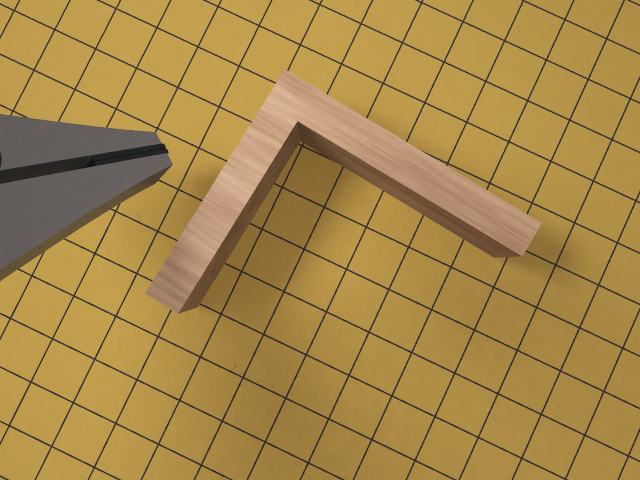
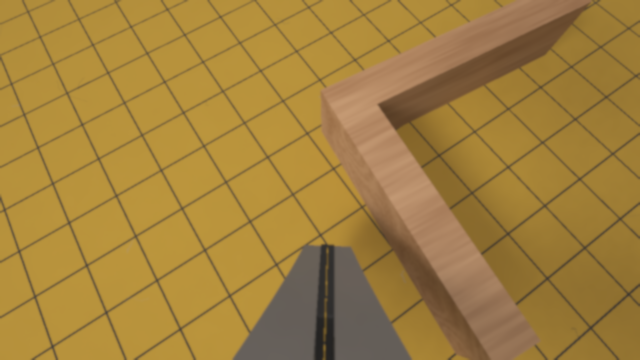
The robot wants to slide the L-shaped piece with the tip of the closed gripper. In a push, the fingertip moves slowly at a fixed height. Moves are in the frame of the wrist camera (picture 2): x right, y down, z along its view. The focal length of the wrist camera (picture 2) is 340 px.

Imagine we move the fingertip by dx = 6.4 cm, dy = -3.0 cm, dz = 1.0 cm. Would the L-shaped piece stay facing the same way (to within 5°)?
No.

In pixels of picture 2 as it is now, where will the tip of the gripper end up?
(502, 174)

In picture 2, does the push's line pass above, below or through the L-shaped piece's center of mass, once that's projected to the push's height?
Below it
